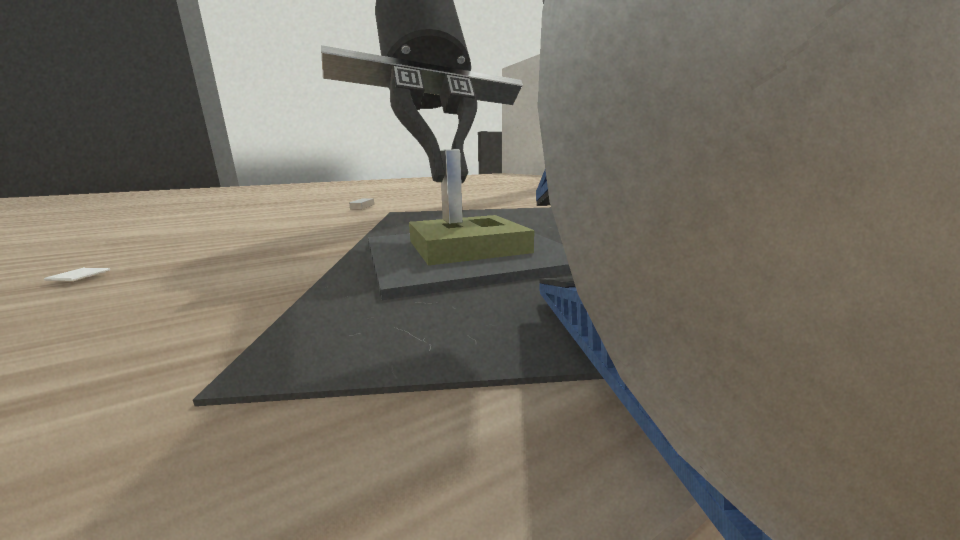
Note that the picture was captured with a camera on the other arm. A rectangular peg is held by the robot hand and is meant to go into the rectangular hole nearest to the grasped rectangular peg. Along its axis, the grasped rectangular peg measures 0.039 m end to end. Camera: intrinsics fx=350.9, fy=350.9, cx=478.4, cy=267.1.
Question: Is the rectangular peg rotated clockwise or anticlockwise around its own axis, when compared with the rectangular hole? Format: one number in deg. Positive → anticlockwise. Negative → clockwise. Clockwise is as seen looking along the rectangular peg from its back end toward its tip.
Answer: 0
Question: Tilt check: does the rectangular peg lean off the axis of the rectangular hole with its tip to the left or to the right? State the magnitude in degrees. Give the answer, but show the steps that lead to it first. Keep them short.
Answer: Tip at x=452, y=221
30 mm back along its center line: x=450, y=167
If it were straight, that would be at x=450, y=167
The difference has a component of 0.2 px to the left
At about 1.82 px/mm, that's 0.2 / 1.82 = 0.1 mm
Its back end leans asin(0.1 / 30) = 0° that way
Final answer: 0°
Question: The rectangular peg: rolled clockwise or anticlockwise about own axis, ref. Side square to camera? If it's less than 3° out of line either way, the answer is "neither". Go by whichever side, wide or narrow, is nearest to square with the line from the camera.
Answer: Anticlockwise
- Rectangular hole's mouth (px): x=452, y=225
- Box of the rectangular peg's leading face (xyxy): [443, 219, 461, 224]
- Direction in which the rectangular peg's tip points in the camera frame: [0.02, 0.96, 0.29]
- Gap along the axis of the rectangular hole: 2.2 mm
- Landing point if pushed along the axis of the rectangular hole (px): x=452, y=225
